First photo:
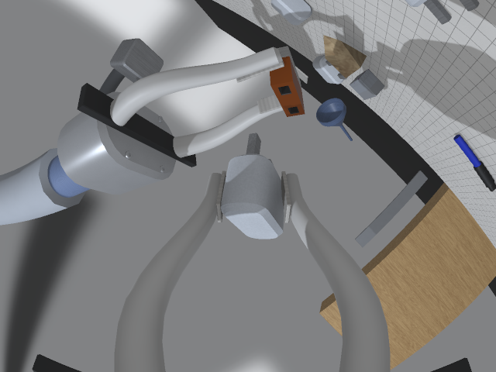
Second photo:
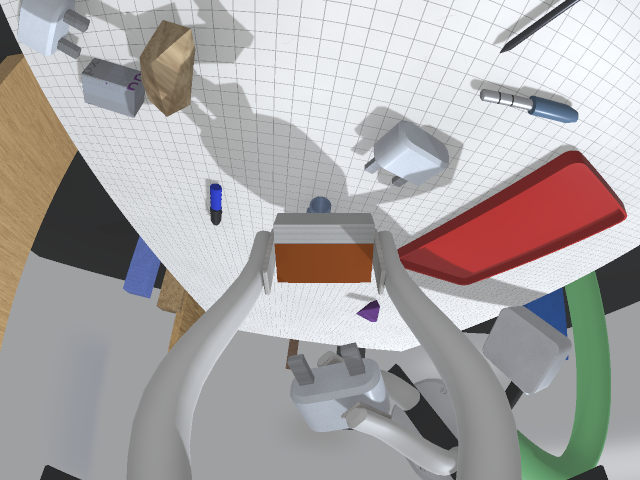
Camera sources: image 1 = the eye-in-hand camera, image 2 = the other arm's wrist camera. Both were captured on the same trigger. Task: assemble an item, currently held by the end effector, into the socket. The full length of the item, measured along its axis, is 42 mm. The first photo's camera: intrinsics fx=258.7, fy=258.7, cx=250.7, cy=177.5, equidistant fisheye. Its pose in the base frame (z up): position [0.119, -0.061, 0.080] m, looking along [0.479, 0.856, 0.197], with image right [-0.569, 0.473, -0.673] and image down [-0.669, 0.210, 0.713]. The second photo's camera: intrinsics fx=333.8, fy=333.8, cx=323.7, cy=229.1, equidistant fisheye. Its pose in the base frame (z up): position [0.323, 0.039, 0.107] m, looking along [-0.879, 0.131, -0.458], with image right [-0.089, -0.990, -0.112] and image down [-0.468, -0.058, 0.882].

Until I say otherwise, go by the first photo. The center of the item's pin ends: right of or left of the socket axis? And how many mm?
Left, 16.3 mm
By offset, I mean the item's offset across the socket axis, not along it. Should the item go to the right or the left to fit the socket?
It should go to the right.
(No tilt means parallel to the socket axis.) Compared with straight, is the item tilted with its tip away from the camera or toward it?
It's tilted with its tip away from the camera.
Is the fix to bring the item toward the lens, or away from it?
Toward the lens, 5.1 mm.
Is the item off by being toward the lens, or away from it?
Away from the lens, 5.1 mm.
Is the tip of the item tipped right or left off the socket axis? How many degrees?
Right, 6.3 degrees
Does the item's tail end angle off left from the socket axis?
Yes
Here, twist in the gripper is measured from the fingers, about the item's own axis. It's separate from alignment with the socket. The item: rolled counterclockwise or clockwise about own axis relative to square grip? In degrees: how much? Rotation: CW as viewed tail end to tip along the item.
Counterclockwise, 20.3 degrees
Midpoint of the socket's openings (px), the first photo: (289, 101)
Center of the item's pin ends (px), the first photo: (262, 149)
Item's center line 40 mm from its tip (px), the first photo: (253, 221)
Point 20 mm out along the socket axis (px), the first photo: (293, 134)
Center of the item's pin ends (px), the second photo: (320, 352)
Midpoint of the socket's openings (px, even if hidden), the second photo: (324, 275)
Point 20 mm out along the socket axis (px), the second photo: (324, 315)
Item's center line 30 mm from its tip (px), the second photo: (341, 397)
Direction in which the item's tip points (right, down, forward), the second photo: [-0.31, -0.89, -0.35]
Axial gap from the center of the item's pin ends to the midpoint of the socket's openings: 25.5 mm
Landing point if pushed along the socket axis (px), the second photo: (320, 300)
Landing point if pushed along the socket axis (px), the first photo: (260, 107)
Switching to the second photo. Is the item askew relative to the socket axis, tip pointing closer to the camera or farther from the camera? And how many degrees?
Farther, 2.6 degrees
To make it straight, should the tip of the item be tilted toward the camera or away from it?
The tip should be tilted 2.6° toward the camera.
